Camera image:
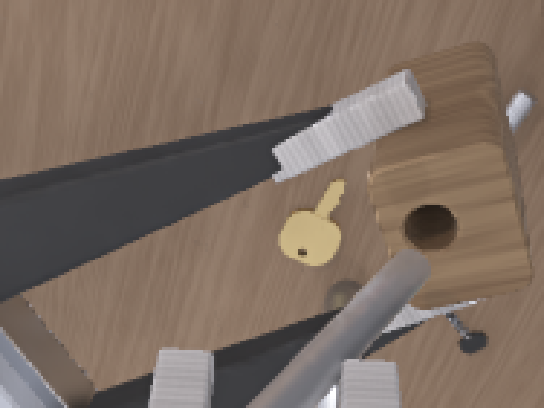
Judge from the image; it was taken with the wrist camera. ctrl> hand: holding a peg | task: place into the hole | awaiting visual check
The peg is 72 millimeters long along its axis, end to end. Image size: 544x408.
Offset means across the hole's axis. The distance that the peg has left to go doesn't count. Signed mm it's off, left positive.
3.5 mm
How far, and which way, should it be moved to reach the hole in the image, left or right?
3.5 mm right
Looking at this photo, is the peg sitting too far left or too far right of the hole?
It's sitting too far left.
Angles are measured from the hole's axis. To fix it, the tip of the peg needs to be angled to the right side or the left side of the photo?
It needs to be angled to the left side.
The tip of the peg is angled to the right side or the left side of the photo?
It is angled to the right side.
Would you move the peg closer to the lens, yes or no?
Yes
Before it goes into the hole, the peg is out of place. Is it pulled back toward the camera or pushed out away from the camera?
Pushed out
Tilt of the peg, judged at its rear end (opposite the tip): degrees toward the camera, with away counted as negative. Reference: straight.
2°
